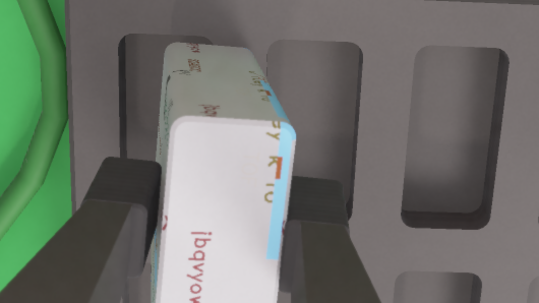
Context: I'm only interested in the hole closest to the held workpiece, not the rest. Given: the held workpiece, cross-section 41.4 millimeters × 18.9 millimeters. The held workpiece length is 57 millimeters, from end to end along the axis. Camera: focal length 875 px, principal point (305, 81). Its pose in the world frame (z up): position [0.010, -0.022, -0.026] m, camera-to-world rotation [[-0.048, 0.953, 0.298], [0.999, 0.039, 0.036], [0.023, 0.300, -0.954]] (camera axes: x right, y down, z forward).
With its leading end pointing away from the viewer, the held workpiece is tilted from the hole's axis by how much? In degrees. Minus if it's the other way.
+6
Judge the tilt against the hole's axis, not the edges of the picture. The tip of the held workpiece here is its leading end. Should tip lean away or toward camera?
toward
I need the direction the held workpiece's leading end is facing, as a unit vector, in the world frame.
[0.07, -0.14, -0.99]
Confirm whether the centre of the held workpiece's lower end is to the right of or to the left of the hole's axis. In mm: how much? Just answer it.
7.7 mm right
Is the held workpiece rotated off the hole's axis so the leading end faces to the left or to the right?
Left
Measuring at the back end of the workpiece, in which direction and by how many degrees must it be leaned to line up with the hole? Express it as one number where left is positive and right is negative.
+7°
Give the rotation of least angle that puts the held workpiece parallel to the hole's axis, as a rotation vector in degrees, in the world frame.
[8, 4, 0]
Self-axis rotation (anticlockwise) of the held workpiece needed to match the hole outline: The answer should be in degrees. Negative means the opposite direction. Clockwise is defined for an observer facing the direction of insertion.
+4
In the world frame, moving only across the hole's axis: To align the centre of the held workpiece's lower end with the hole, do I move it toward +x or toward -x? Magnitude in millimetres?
0.5 mm -x
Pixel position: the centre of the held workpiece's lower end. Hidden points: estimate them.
(201, 138)
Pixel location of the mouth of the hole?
(166, 130)
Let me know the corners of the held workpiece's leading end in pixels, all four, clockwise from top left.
(168, 44), (251, 50), (233, 226), (153, 223)
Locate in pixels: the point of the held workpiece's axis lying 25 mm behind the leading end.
(209, 178)
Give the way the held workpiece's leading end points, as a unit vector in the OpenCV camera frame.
[-0.17, -0.24, 0.96]
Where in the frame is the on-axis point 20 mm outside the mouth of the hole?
(153, 166)
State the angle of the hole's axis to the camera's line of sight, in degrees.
22
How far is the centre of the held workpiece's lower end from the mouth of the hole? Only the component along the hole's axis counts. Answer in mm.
2.8 mm
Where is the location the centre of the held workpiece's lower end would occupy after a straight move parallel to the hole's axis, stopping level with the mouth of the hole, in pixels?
(202, 133)
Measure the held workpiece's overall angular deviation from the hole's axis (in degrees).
9
